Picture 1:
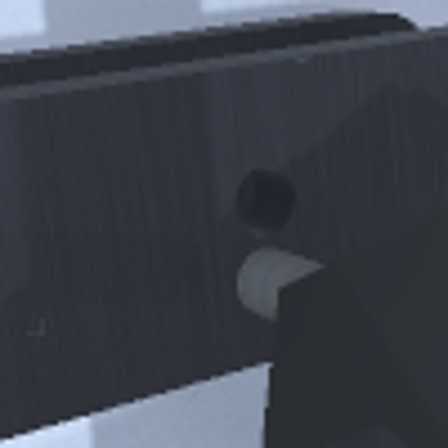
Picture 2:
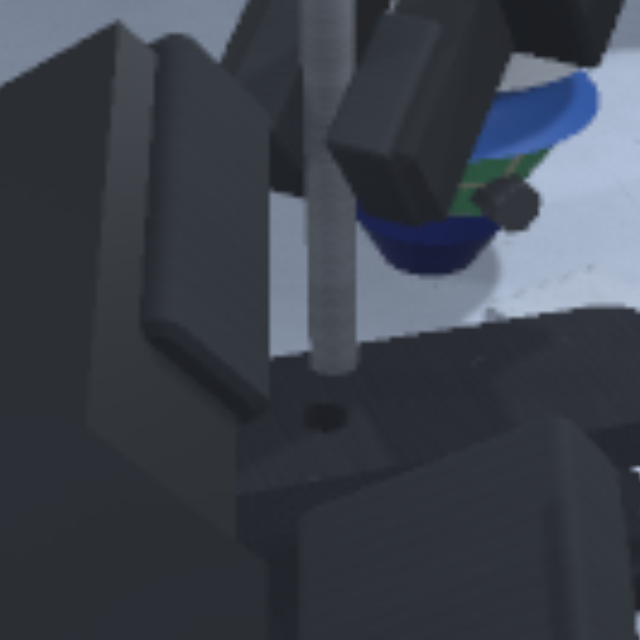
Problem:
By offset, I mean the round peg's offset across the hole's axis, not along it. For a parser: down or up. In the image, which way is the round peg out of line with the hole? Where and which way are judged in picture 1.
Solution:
down
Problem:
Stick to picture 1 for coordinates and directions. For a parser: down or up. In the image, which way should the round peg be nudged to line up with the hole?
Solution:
up
